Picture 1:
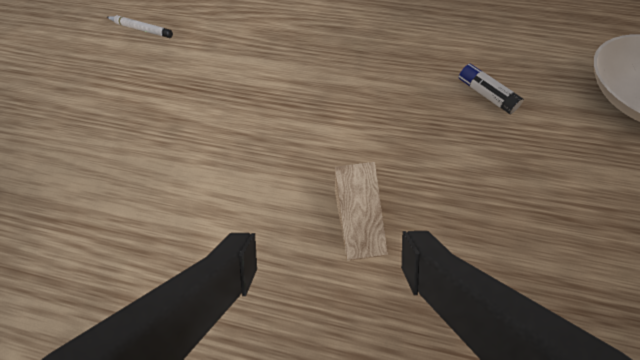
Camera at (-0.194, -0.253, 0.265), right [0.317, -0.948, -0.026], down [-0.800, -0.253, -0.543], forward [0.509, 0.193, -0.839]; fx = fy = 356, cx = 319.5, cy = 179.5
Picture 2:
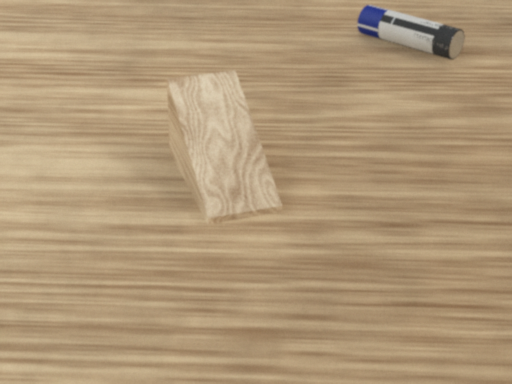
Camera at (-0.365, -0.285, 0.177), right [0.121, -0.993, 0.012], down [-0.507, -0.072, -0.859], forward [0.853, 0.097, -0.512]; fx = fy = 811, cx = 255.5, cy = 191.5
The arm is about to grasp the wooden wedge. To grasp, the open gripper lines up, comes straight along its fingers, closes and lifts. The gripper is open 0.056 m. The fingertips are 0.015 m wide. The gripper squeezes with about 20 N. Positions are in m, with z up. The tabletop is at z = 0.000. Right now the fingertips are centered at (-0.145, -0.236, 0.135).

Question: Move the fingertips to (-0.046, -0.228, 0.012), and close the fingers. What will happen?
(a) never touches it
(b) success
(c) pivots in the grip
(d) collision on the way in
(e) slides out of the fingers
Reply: b

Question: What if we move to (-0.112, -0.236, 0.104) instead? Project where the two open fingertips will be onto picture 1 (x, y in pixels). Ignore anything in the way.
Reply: (293, 215) and (404, 214)

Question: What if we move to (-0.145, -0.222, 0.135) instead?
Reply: (223, 240) and (365, 238)

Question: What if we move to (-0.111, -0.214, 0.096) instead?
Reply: (256, 208) and (360, 206)

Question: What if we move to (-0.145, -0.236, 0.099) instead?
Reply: (269, 279) and (389, 278)

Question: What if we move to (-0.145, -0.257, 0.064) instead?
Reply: (313, 311) and (416, 310)

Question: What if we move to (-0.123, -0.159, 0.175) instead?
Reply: (68, 94) and (220, 91)

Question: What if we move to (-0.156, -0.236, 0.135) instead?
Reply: (244, 278) and (395, 277)

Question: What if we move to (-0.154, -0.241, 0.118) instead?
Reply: (264, 289) and (401, 288)
